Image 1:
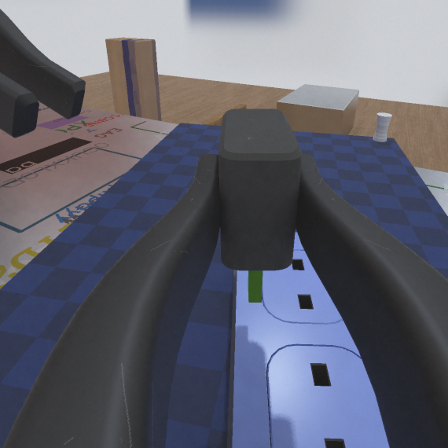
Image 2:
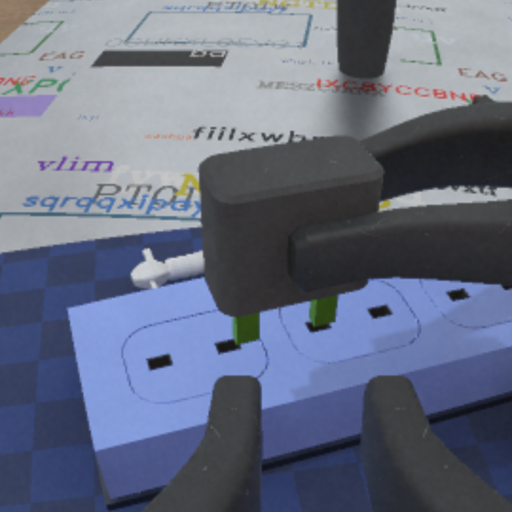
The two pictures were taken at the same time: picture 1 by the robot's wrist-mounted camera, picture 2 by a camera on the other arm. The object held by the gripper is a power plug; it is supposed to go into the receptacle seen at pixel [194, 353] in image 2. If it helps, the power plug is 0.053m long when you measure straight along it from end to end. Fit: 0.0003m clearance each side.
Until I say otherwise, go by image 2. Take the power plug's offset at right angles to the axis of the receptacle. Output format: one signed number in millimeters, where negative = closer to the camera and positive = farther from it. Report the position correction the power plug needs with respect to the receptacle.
16.1

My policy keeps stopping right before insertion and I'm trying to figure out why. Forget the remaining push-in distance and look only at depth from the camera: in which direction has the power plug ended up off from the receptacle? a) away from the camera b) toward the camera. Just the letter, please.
b

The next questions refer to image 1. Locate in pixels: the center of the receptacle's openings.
(301, 281)

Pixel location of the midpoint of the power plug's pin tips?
(252, 271)

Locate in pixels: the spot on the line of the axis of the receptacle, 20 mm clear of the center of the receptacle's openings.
(305, 244)

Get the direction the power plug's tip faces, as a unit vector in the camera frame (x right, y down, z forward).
[0.00, 0.91, 0.42]

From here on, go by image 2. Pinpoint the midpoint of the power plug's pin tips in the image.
(284, 329)

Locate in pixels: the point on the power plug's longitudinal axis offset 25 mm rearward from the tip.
(287, 257)

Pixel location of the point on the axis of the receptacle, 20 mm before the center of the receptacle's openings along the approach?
(188, 306)

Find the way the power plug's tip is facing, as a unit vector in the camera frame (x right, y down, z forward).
[-0.02, 0.64, 0.77]

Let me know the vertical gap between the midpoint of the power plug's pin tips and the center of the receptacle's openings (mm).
24.1

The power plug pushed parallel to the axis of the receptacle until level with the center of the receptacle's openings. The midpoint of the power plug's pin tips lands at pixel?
(283, 388)

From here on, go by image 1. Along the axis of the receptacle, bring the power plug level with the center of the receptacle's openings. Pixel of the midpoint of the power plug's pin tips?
(250, 321)

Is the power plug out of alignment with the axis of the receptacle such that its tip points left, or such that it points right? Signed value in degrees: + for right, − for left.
1

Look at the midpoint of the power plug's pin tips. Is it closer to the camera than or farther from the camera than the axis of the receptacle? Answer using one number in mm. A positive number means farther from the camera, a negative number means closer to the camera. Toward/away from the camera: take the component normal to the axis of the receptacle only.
-24.8
